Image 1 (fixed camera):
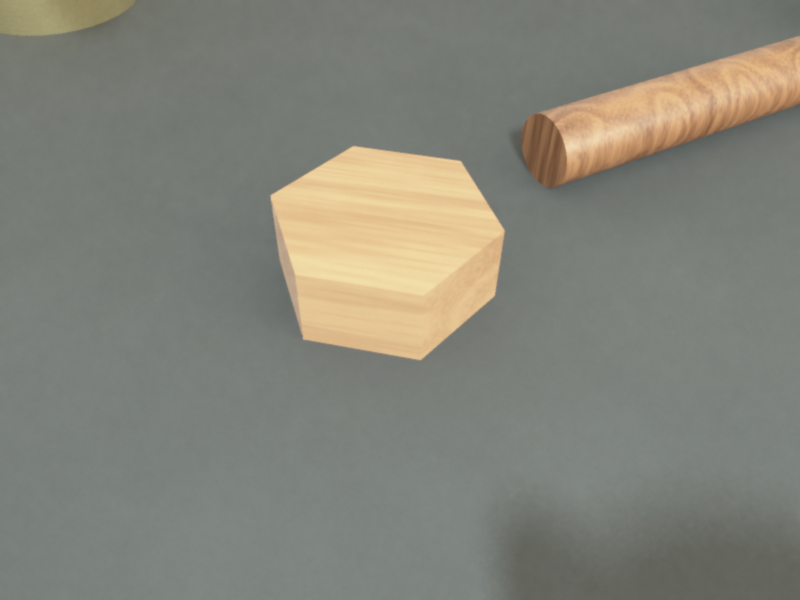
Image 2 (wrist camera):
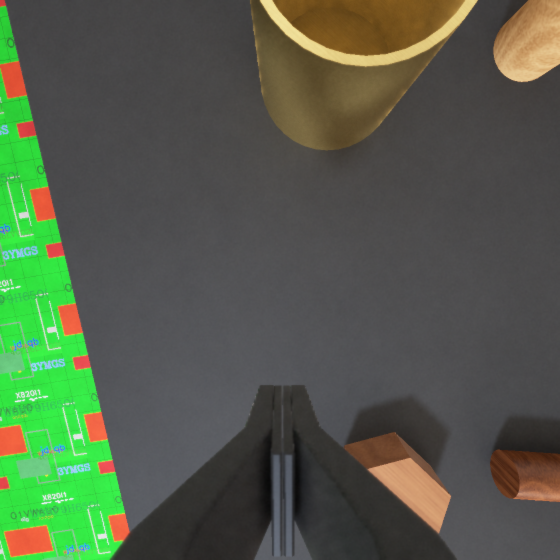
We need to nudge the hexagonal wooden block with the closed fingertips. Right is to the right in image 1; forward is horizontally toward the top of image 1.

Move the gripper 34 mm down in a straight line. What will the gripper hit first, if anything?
Nothing
